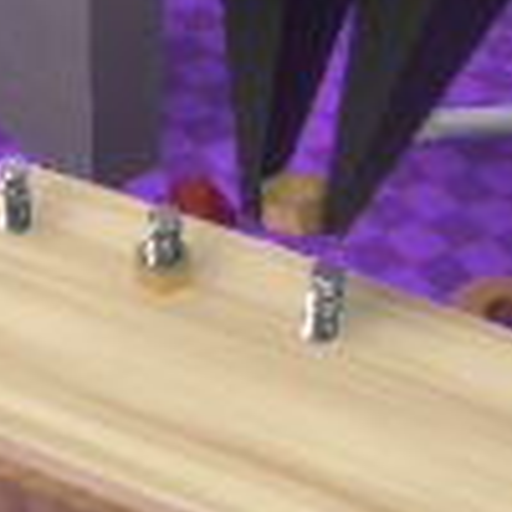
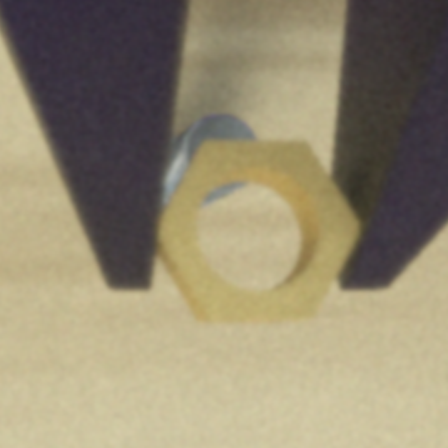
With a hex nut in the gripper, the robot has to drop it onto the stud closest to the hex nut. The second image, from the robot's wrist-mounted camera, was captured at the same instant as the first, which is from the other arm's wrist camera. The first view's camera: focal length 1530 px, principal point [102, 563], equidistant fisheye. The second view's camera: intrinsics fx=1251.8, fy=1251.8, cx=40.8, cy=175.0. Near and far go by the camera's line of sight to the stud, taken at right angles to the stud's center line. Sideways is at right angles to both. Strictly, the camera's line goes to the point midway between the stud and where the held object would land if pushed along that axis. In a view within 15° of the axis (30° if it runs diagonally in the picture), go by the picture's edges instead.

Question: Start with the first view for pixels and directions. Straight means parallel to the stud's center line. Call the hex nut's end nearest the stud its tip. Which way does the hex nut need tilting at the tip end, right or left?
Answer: Left
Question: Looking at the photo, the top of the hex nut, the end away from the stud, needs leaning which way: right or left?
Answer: right
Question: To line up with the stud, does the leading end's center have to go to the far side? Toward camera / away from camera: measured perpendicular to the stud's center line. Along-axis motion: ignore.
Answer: yes
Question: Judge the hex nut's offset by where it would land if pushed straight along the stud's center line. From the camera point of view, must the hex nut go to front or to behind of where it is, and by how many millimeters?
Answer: To behind, 5.9 mm
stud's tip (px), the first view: [328, 271]
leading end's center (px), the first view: [295, 215]
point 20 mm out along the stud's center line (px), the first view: [339, 177]
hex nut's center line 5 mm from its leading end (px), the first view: [293, 189]
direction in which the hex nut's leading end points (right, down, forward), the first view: [0.14, 0.65, 0.74]
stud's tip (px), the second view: [223, 153]
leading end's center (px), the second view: [243, 238]
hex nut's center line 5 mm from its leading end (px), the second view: [258, 228]
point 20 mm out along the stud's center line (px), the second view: [326, 94]
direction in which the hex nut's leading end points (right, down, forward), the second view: [0.00, 0.15, 0.99]
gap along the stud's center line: 16.0 mm
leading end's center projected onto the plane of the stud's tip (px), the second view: [173, 260]
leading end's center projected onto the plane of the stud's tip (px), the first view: [287, 290]
